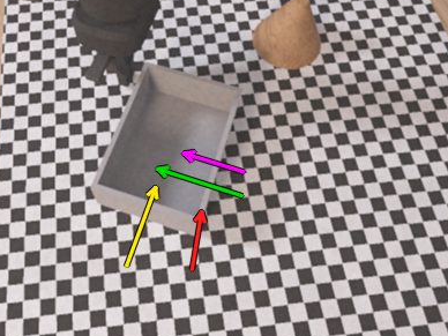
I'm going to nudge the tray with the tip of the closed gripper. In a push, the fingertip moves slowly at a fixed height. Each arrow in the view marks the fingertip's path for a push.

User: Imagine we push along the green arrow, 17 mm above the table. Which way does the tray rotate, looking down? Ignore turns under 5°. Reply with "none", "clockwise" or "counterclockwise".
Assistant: clockwise
